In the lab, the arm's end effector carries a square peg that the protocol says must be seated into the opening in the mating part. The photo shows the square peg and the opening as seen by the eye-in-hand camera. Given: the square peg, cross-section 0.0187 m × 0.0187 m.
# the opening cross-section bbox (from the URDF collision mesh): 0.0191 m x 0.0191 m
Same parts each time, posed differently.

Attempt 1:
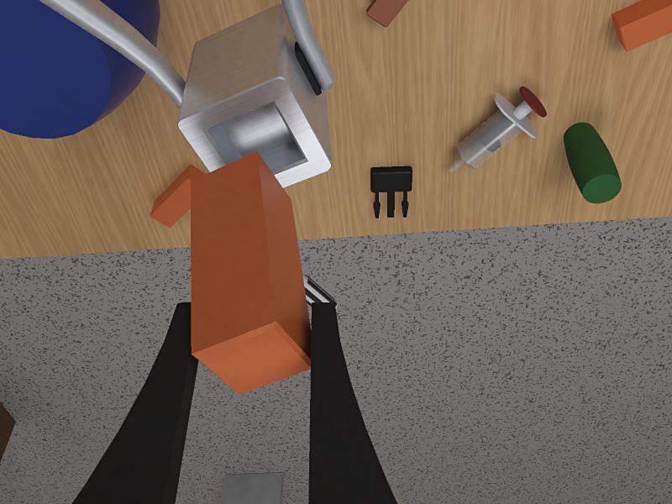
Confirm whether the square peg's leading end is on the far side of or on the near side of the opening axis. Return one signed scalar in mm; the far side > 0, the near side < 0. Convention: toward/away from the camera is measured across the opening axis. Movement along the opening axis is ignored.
4.7

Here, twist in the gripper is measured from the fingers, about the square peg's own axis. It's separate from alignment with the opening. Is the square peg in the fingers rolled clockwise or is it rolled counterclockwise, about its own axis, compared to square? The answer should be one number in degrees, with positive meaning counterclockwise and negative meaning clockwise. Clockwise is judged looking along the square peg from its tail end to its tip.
24.6

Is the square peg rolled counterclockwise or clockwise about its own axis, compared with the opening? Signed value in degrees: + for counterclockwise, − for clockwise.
0.4

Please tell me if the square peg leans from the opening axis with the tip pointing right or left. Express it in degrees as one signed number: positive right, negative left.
-6.1

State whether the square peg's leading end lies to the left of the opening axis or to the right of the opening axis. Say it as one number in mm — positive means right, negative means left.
-3.0
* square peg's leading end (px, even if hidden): (242, 188)
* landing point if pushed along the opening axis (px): (244, 160)
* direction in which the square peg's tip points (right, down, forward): [-0.14, -0.73, 0.67]
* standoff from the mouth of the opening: 12.4 mm

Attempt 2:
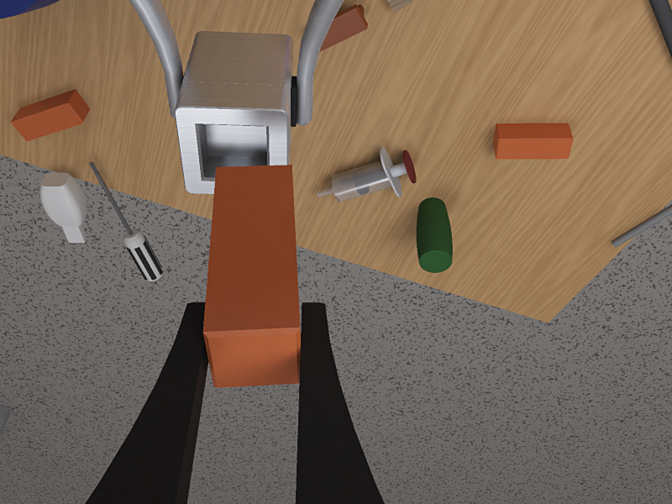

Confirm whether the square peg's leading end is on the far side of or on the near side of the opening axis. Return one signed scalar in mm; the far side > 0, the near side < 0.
-8.5

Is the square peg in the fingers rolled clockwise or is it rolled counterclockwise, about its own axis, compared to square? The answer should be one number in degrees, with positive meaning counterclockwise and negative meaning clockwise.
0.0

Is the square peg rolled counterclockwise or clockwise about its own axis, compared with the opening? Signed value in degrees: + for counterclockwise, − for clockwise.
1.8

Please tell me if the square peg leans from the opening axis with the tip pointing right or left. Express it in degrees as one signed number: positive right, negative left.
-3.6

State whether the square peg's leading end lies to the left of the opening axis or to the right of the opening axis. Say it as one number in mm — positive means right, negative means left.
7.5
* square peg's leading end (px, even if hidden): (256, 192)
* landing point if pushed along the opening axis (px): (262, 134)
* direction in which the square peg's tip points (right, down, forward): [-0.07, -0.70, 0.71]
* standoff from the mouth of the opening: 25.6 mm

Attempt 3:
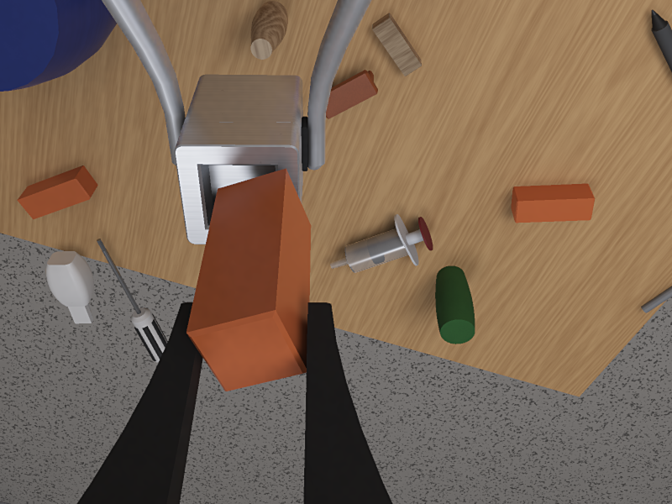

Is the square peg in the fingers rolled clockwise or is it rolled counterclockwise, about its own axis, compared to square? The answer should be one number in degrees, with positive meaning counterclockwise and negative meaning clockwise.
19.1

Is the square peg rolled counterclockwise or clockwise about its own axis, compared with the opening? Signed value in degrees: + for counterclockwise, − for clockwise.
19.1

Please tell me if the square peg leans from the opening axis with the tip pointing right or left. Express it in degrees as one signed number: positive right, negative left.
-0.1

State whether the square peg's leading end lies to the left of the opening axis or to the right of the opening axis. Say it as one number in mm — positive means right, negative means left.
6.8
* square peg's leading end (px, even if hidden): (265, 205)
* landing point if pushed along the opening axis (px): (266, 199)
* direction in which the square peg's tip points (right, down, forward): [-0.01, -0.62, 0.78]
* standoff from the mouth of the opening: 2.7 mm

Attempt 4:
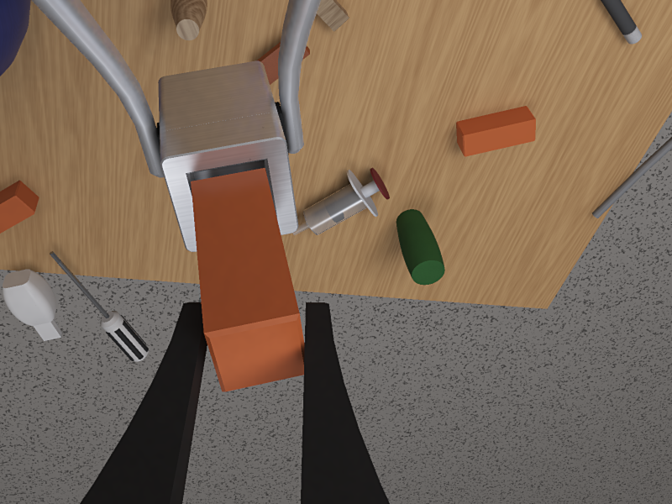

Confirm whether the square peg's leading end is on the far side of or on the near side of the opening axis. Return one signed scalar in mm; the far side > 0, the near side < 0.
0.2

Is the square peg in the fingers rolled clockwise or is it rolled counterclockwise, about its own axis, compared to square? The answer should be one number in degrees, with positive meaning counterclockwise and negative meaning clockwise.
5.4

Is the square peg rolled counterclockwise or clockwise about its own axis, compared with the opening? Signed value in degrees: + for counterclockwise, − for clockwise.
0.0

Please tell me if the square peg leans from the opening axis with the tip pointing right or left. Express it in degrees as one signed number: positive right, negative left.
0.0

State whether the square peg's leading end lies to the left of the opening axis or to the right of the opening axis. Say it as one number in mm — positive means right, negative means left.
-0.1
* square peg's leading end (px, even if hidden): (234, 202)
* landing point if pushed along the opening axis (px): (233, 198)
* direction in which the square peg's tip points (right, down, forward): [-0.20, -0.64, 0.74]
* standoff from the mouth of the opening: 1.4 mm

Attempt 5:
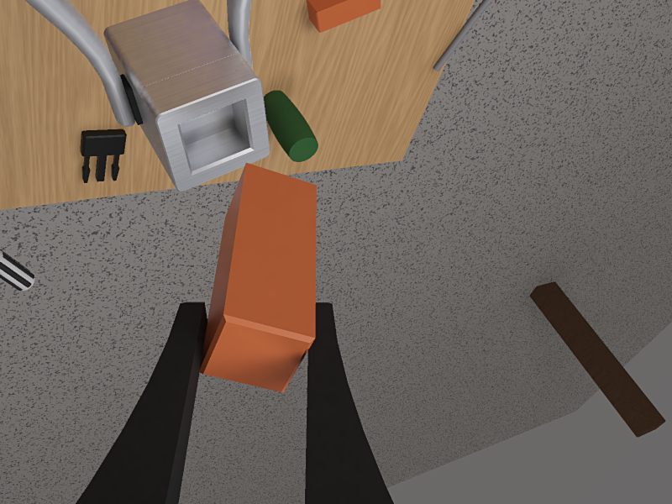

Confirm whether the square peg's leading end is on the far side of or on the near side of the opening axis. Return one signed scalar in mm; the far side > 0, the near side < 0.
-3.8

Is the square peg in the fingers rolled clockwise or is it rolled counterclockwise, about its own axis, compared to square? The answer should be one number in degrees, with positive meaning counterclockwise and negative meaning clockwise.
-21.1

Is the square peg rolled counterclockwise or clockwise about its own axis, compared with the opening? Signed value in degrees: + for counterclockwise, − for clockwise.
-26.4

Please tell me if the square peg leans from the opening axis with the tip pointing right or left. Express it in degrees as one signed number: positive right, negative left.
22.7

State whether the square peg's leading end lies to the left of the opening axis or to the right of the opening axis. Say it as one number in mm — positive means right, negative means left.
2.6
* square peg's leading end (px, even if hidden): (270, 199)
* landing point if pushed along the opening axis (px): (220, 125)
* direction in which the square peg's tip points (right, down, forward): [-0.01, -0.66, 0.75]
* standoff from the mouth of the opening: 31.8 mm

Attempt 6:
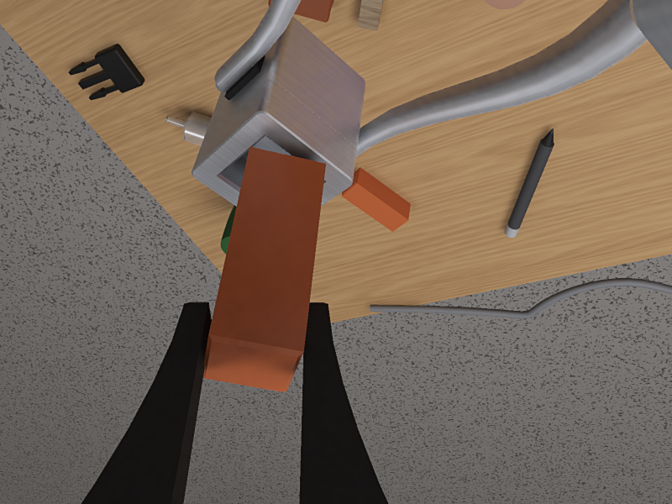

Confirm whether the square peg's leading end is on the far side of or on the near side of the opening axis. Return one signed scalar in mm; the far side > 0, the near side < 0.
-4.8

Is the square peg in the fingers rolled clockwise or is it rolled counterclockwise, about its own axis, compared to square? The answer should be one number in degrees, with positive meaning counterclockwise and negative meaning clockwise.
-12.2

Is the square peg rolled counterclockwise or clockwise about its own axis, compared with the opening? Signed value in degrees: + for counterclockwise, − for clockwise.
29.4

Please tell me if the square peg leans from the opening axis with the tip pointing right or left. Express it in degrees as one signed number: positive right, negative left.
-2.7

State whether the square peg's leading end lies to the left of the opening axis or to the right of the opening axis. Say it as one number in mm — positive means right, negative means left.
2.7
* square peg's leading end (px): (282, 178)
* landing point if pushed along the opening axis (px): (284, 168)
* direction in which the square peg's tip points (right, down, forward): [0.08, -0.80, 0.60]
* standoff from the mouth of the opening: 3.8 mm

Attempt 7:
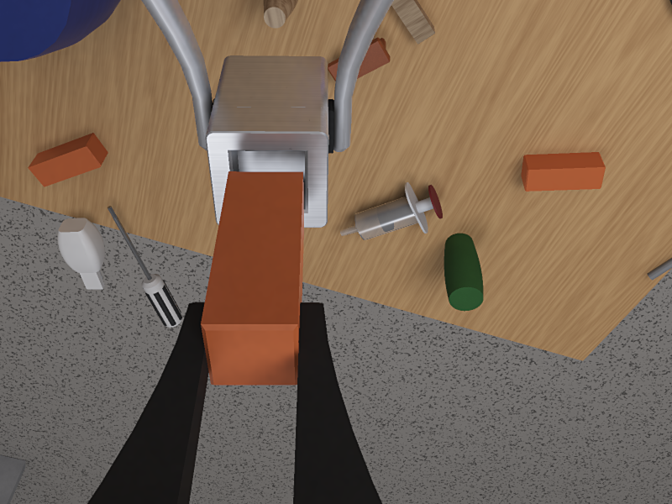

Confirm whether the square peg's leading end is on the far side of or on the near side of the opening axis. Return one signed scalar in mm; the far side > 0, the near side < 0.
0.0

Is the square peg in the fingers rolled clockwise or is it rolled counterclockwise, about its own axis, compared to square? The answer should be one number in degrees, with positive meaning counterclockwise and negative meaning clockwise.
0.0

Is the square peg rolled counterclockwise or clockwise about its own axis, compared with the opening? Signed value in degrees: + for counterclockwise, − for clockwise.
0.0

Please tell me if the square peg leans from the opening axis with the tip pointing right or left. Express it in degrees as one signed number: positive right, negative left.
0.0

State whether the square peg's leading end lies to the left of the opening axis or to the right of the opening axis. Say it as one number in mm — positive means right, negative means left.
0.0
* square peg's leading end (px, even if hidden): (267, 199)
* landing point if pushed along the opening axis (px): (269, 182)
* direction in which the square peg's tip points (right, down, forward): [-0.01, -0.66, 0.75]
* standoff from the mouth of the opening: 7.4 mm

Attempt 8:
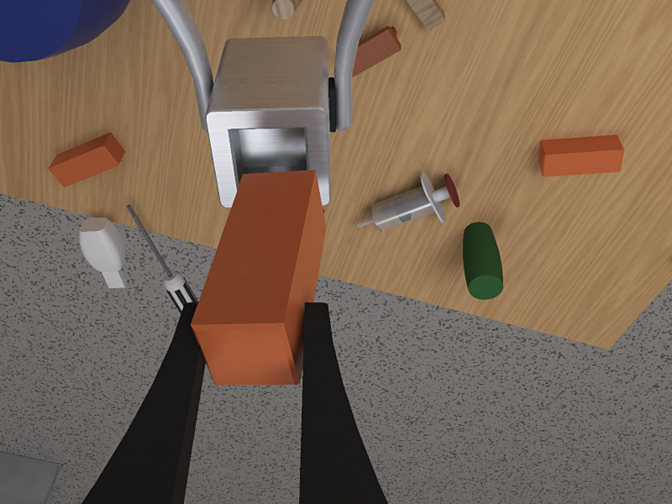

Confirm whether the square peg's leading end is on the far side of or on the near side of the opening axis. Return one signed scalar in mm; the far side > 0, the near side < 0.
3.3

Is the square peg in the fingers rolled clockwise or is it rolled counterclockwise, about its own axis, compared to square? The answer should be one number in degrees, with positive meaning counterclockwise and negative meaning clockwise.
8.8

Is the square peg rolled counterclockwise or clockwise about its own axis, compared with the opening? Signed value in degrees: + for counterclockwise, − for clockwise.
6.2

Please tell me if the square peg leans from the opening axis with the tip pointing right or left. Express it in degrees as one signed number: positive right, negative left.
5.8

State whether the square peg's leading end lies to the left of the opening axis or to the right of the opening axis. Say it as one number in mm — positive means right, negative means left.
5.1
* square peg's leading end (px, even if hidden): (286, 199)
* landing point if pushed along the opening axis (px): (288, 173)
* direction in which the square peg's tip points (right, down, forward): [0.10, -0.66, 0.74]
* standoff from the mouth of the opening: 11.9 mm
